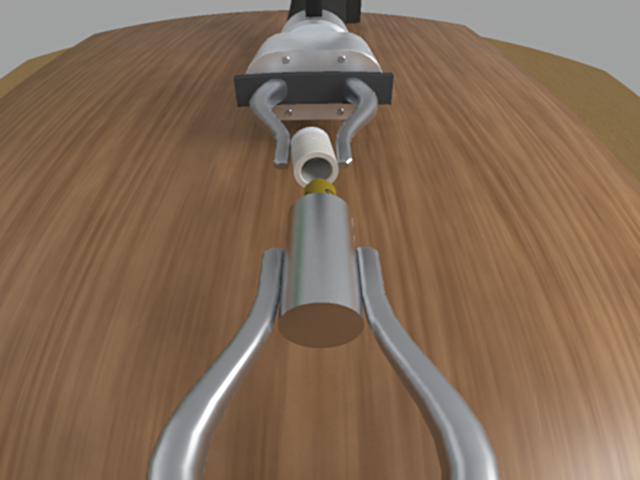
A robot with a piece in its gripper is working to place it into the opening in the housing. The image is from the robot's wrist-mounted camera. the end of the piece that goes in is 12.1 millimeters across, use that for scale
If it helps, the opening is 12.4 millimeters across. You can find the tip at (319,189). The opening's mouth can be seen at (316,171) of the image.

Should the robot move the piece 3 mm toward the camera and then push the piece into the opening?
Not yet. Swing the piece's back end 7 deg right, pivoting on its tip. Then make that move, and slide it straight in.
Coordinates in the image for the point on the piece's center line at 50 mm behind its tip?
(320,293)
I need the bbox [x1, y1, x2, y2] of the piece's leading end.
[306, 178, 332, 199]
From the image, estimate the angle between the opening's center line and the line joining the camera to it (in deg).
34 deg
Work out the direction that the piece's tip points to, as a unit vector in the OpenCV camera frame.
[-0.01, -0.69, 0.72]
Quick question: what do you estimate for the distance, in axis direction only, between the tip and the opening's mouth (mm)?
8 mm
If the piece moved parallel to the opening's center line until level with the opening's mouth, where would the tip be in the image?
(317,178)
